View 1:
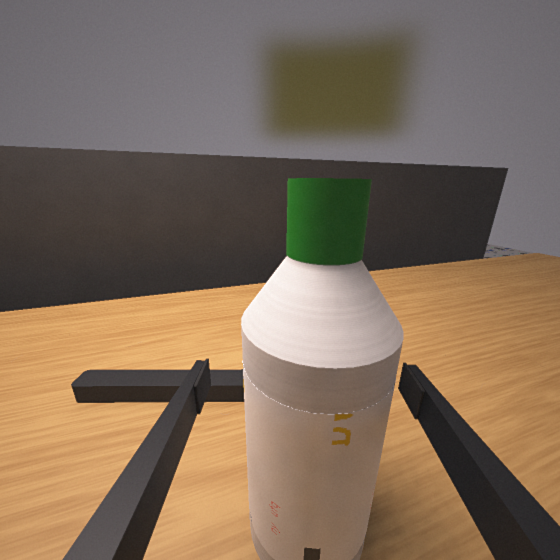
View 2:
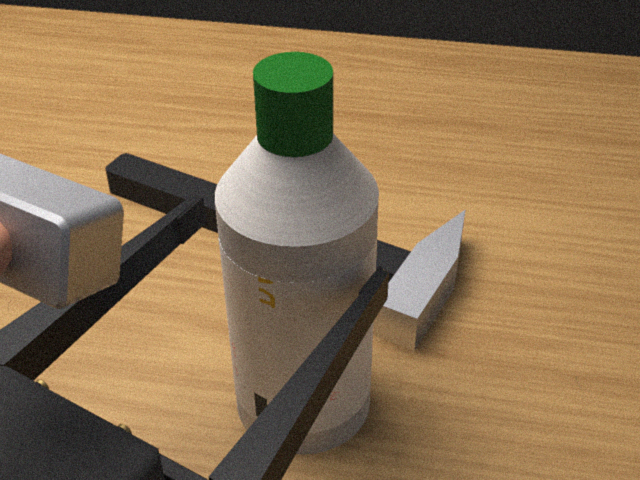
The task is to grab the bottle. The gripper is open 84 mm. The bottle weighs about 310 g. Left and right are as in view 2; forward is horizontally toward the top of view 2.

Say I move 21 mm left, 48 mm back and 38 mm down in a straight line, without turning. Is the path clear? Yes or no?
Yes
